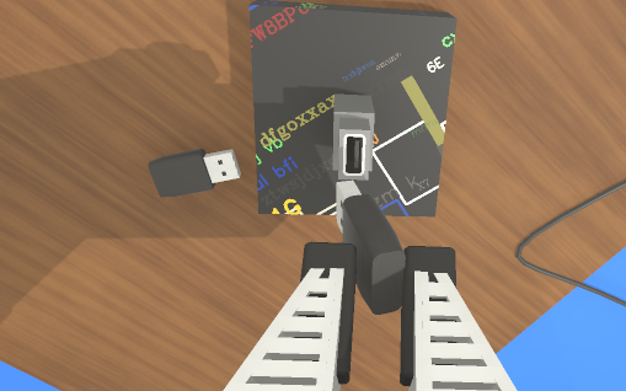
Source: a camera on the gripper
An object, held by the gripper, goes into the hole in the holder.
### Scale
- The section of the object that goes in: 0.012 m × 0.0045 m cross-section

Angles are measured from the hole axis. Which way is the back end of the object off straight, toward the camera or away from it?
Away from the camera, by 6°.

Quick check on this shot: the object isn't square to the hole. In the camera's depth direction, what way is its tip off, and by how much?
Toward the camera, 6°

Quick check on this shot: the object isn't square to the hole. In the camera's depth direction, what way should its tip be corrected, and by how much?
Away from the camera, 6°

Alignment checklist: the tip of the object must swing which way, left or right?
right

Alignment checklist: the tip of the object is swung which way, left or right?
left

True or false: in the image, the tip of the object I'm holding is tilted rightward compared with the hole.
False

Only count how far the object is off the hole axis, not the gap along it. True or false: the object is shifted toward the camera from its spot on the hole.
True

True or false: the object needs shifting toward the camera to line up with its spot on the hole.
False

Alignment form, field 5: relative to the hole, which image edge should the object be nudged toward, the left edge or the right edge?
Right edge

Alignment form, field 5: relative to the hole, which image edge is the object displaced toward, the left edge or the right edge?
Left edge

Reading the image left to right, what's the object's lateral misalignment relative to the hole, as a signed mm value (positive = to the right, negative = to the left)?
-3.3 mm
